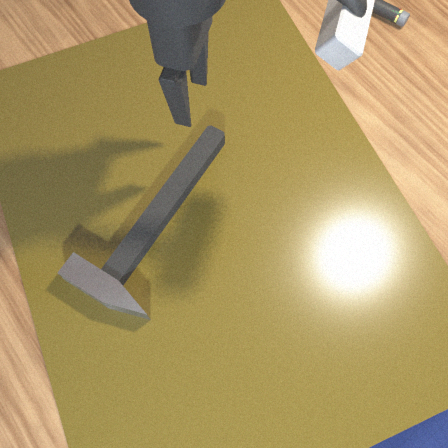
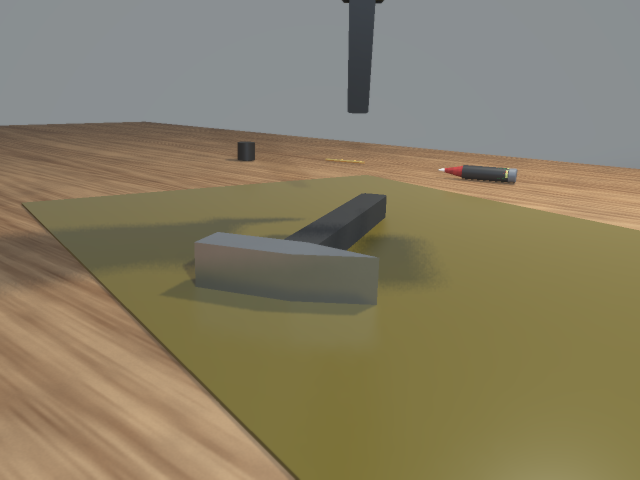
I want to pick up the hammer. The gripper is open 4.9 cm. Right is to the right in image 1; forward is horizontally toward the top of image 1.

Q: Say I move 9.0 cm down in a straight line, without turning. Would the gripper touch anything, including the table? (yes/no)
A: yes
